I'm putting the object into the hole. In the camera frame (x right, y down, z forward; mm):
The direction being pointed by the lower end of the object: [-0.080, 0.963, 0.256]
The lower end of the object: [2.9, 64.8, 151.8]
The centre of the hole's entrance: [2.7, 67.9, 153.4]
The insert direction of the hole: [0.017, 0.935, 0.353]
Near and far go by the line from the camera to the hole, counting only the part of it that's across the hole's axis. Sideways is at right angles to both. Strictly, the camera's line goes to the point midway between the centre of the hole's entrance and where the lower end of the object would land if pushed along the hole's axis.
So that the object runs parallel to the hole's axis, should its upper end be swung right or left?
Left
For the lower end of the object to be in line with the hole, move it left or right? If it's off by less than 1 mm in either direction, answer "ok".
ok
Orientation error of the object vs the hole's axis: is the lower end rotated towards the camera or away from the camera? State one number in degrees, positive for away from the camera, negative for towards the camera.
-6
